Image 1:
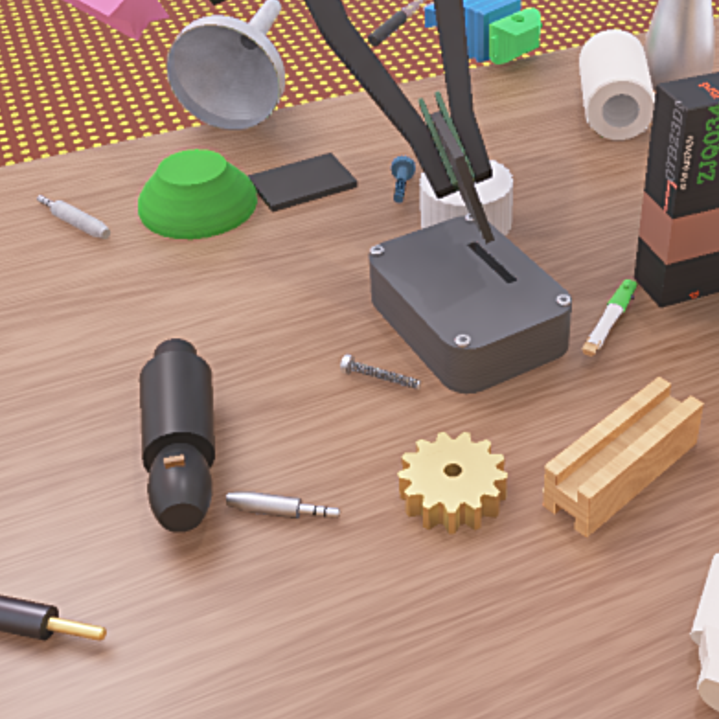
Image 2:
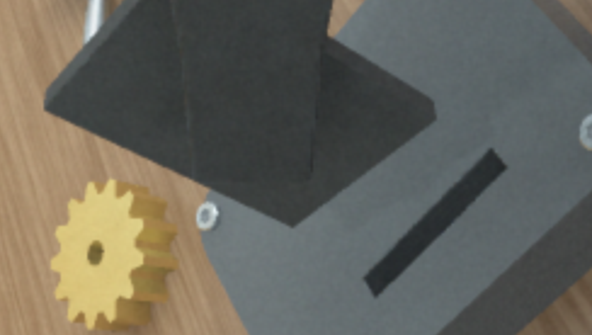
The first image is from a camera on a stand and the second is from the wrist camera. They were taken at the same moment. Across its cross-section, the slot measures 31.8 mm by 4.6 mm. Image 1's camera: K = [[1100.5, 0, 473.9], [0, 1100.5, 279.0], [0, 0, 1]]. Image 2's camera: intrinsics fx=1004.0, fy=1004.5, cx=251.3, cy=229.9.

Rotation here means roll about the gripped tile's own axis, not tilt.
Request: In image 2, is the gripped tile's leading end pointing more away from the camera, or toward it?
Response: away

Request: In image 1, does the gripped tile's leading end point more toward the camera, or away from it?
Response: away

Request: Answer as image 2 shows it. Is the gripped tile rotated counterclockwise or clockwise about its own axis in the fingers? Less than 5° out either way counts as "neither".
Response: neither

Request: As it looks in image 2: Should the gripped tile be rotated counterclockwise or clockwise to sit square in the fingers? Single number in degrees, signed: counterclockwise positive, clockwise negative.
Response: -3
